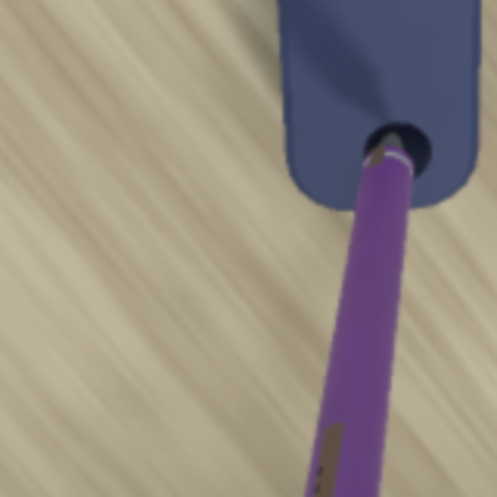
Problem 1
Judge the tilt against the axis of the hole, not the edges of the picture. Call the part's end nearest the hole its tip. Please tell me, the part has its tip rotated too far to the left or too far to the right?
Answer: Too far to the right.
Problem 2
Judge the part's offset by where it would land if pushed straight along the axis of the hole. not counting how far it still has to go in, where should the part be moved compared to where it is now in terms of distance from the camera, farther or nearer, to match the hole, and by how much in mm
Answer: farther, 5.2 mm
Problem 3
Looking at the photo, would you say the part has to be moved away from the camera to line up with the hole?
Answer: Yes
